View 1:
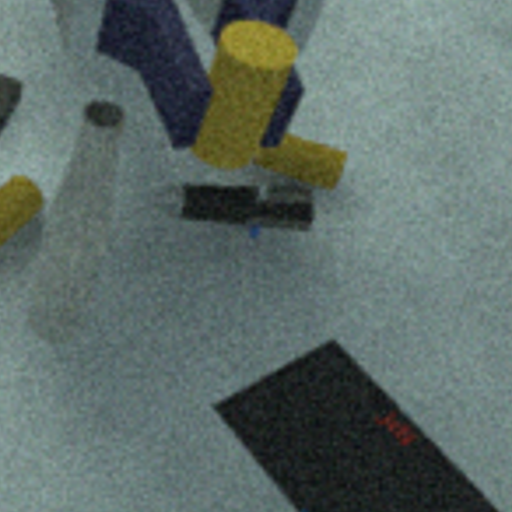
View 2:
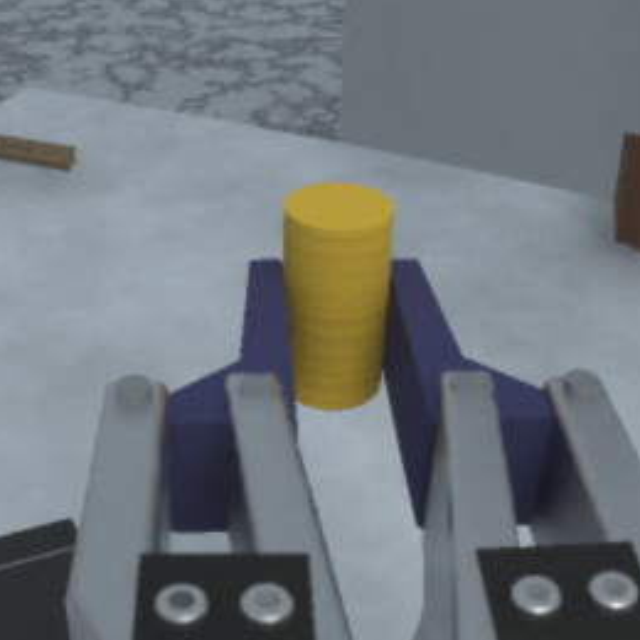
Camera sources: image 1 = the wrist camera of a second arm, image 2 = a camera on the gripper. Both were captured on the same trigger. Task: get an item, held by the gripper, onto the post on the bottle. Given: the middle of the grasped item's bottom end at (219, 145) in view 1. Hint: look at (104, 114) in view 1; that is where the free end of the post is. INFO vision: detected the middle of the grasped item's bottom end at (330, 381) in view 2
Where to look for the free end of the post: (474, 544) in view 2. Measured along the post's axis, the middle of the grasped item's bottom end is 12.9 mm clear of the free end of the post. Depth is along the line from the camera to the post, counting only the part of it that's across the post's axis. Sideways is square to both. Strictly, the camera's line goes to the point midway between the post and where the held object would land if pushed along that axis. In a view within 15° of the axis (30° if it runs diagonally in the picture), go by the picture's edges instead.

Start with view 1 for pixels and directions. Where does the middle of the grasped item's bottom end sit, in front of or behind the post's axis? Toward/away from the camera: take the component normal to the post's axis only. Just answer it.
In front
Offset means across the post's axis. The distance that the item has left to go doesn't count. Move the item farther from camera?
Yes
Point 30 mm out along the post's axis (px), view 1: (125, 25)
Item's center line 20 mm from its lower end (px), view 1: (244, 83)
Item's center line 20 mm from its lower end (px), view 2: (336, 273)
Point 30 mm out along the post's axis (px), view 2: (505, 382)
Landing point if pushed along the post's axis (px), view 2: (325, 445)
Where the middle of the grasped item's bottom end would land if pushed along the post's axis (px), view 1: (206, 181)
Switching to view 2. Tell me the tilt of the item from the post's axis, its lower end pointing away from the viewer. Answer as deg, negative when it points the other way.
0
